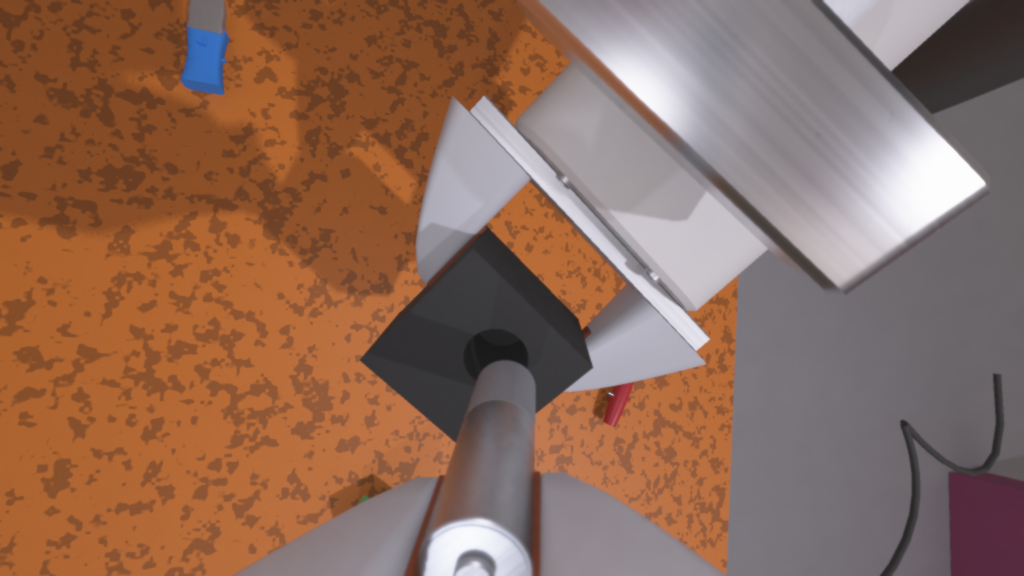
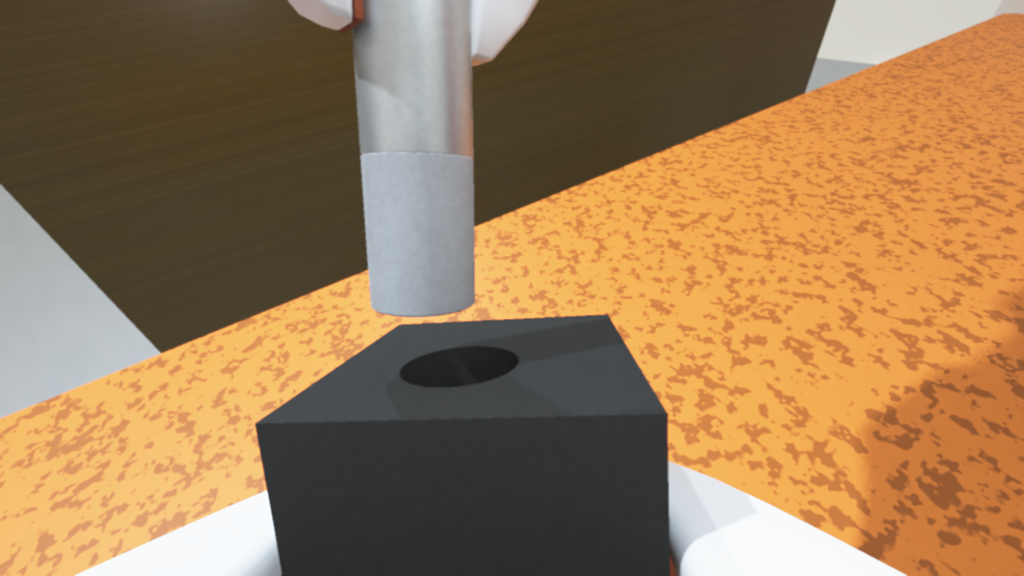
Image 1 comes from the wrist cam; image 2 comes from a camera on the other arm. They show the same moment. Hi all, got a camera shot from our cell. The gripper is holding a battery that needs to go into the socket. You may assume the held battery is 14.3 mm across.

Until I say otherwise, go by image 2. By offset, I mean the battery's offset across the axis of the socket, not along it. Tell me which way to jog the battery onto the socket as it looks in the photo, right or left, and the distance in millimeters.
Right, 4.1 millimeters
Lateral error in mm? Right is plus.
-4.1 mm
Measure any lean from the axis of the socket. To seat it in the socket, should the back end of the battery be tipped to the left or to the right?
left
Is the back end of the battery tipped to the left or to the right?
right
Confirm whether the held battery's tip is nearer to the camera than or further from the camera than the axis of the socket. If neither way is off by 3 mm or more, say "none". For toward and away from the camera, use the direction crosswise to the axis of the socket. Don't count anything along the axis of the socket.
none
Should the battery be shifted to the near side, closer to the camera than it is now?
Yes
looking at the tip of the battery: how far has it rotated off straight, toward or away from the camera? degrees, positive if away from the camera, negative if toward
+4.1°
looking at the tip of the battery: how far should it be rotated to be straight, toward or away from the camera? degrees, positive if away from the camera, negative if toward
-4.1°
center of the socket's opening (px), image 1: (495, 359)
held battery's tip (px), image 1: (505, 387)
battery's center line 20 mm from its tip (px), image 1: (498, 434)
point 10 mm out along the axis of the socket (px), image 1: (492, 378)
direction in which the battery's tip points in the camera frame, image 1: [0.06, -0.21, 0.98]
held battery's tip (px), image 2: (424, 304)
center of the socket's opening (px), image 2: (460, 364)
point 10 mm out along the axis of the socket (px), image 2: (453, 295)
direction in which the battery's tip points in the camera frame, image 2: [-0.01, 0.98, 0.21]
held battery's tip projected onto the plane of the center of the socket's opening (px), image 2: (430, 365)
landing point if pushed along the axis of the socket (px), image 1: (507, 369)
